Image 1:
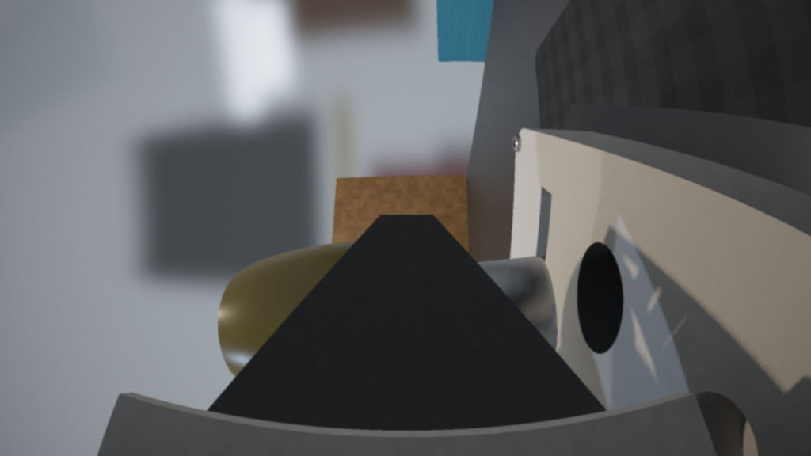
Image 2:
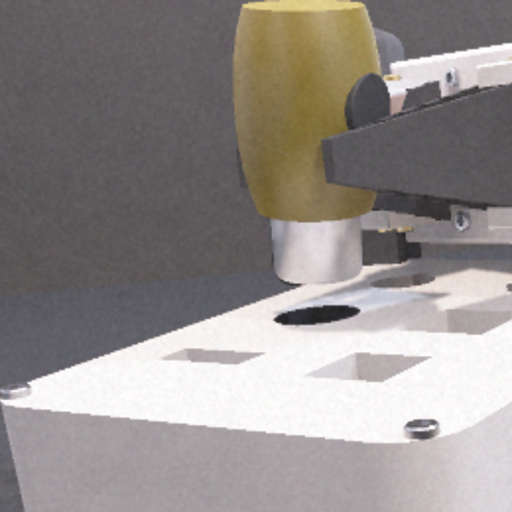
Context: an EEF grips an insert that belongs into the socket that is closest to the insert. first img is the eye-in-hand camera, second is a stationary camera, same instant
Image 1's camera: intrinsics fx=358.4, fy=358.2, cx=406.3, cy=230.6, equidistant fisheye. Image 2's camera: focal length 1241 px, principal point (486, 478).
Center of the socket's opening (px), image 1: (597, 298)
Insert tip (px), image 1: (544, 311)
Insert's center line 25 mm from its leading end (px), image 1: (400, 324)
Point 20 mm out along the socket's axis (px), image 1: (485, 302)
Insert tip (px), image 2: (319, 272)
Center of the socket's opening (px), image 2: (317, 314)
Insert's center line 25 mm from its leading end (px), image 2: (312, 156)
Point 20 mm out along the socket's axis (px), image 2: (305, 224)
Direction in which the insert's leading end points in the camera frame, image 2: [0.00, 0.90, 0.43]
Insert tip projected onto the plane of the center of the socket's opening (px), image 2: (324, 315)
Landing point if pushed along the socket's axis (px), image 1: (594, 308)
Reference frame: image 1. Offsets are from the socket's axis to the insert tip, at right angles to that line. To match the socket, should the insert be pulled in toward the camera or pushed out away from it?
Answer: Pulled in
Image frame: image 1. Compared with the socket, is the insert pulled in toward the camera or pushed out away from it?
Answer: Pushed out
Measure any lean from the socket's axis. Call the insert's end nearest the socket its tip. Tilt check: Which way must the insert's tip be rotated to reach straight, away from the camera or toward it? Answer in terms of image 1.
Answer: The tip must be rotated 6.1° away from the camera.
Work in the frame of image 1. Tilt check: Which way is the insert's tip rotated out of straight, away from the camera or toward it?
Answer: The tip is rotated 6.1° toward the camera.
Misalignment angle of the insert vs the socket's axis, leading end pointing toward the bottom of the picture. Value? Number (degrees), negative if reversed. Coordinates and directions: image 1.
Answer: -4.4
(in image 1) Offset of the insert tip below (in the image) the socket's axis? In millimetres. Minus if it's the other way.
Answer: 1.7
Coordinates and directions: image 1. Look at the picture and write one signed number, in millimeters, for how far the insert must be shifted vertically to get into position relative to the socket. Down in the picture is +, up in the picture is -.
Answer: -1.7 mm
